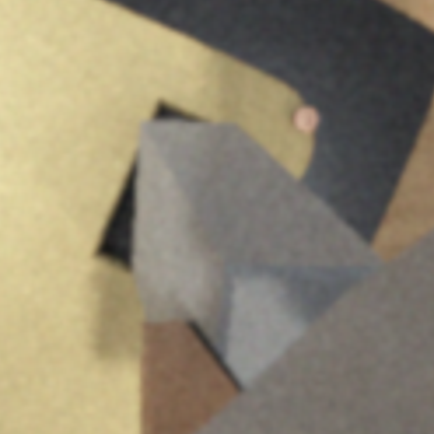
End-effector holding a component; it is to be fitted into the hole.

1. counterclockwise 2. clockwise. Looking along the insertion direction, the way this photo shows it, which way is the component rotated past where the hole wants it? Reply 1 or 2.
1
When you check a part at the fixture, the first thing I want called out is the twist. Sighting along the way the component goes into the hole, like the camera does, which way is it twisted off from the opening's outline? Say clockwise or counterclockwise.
counterclockwise
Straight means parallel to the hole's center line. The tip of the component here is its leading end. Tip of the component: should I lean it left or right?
Left.
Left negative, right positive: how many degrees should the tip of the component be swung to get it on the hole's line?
-2°
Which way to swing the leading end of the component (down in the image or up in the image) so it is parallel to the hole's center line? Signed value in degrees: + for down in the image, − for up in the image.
+8
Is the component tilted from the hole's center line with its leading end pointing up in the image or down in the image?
up
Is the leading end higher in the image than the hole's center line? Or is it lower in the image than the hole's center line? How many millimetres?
0.8 mm higher
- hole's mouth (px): (174, 199)
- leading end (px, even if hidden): (183, 198)
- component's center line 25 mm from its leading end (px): (203, 233)
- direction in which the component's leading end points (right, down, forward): [0.03, -0.36, 0.93]
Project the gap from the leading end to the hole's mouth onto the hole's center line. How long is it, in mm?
Hard to tell from nearly end-on: probably 0 to 11 mm. A look from the side would help.
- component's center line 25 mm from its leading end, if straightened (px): (208, 216)
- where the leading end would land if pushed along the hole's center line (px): (180, 196)
